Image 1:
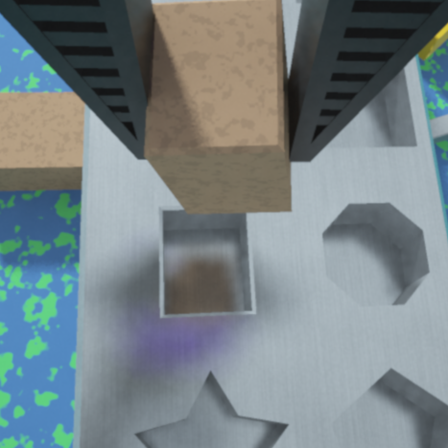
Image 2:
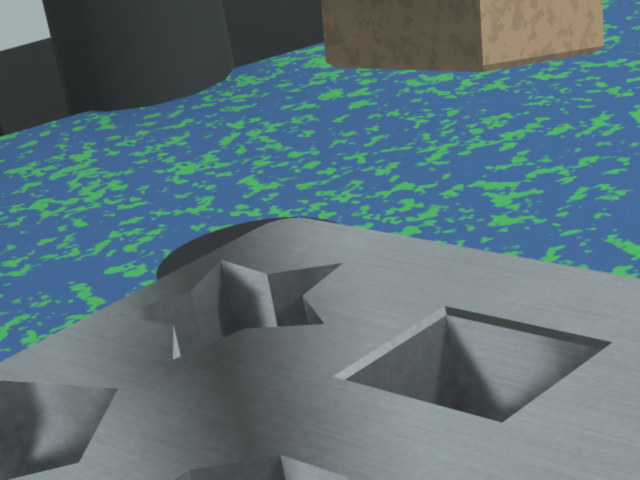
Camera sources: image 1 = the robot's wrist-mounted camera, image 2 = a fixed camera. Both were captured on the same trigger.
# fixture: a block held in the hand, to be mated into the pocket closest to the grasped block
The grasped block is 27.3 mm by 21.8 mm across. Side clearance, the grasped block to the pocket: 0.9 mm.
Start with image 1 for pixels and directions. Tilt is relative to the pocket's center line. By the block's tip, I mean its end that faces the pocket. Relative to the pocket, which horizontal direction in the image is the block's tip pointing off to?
Right

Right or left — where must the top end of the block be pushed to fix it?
It must be pushed to the right.

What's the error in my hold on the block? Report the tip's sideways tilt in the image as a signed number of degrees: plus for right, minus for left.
10°

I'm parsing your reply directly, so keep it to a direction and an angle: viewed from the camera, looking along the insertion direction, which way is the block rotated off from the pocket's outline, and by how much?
clockwise 3°

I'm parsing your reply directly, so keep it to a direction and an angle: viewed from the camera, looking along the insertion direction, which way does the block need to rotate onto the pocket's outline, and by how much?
counterclockwise 3°

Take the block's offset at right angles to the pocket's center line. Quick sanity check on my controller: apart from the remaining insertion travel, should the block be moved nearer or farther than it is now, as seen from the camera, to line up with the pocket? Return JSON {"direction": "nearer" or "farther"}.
{"direction": "nearer"}

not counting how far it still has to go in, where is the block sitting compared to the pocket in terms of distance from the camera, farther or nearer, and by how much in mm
farther, 12.7 mm

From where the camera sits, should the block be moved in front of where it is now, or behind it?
in front

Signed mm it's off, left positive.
-2.9 mm

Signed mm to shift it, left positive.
2.9 mm

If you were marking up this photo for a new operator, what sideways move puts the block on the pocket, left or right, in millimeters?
Left, 2.9 mm

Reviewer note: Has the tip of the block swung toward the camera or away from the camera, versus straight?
The tip has swung 6° away from the camera.
